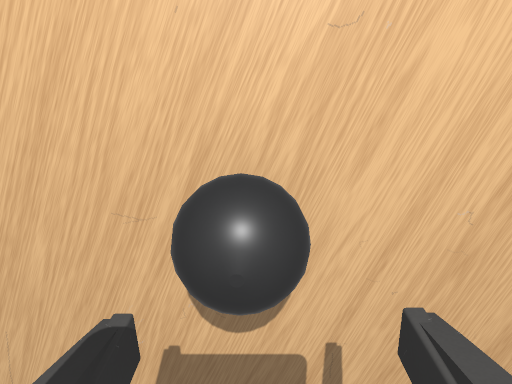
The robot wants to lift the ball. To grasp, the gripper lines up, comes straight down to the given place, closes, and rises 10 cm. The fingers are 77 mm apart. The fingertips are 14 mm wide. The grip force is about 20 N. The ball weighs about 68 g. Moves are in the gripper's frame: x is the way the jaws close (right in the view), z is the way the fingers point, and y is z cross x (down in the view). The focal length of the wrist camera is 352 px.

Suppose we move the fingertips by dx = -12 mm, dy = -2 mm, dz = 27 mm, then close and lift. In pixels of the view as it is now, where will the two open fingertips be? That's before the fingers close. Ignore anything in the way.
(129, 281) and (339, 277)

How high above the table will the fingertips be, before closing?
57 mm

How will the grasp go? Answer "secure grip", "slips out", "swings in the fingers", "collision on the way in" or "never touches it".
slips out

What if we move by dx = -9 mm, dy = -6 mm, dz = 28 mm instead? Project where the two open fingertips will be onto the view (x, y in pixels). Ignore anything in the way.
(135, 269) and (345, 264)

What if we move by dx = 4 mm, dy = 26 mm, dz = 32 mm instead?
(182, 331) and (372, 328)
